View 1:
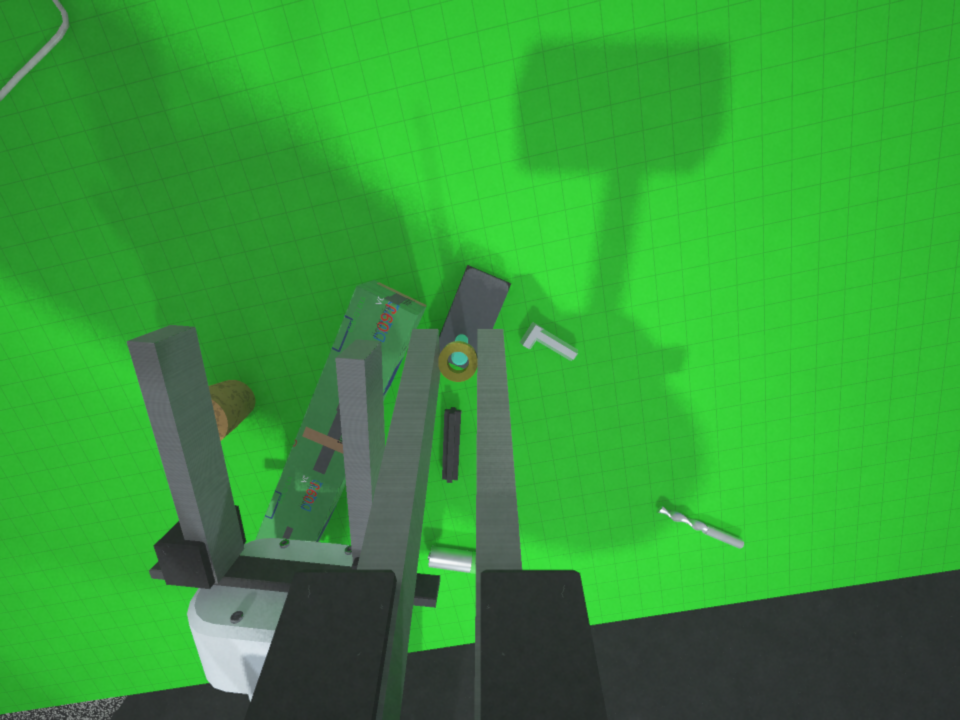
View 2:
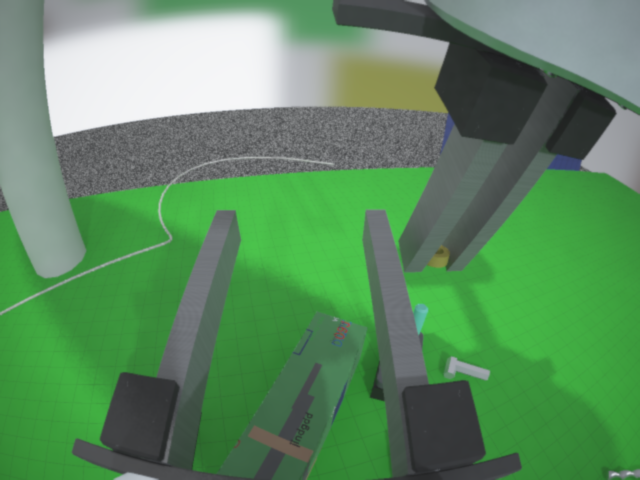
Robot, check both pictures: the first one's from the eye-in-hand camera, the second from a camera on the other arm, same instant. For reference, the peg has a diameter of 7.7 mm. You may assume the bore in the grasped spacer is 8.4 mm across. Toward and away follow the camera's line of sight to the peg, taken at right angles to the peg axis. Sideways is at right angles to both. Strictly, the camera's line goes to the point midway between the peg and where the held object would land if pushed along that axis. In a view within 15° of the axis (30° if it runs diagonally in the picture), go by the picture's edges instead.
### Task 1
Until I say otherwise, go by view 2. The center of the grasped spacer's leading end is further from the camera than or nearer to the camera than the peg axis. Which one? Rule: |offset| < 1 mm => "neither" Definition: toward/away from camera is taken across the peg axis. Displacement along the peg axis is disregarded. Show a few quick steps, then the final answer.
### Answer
Leading end at (433, 260), peg at (422, 306)
Gap along the axis ≈ 28.3 mm
Pushed straight on, it lands at (420, 301)
Its miss has a component of 4.3 px further from the camera
Scale that way ≈ 1.05 px/mm
Offset = 4.3 / 1.05 = 4.1 mm
Answer: further

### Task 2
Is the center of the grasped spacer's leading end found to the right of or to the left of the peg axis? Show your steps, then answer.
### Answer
Leading end at (433, 260), peg at (422, 306)
Gap along the axis ≈ 28.3 mm
Pushed straight on, it lands at (420, 301)
Its miss has a component of 3.3 px to the left
Scale that way ≈ 1.73 px/mm
Offset = 3.3 / 1.73 = 1.9 mm
Answer: left

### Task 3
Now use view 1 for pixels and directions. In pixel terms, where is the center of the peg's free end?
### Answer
(459, 357)

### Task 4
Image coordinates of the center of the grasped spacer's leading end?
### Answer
(458, 359)

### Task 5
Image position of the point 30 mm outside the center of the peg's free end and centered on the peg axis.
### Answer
(457, 371)

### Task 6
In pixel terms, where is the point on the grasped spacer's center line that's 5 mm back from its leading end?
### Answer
(458, 362)

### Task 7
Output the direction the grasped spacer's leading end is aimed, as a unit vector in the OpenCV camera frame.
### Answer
[0.00, -0.18, 0.98]

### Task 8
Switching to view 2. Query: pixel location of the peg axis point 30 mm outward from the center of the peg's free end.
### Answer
(436, 262)

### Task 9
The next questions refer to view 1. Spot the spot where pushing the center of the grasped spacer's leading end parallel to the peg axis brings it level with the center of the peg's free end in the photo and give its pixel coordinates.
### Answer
(460, 348)

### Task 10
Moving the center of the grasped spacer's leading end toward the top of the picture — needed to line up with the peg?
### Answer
no
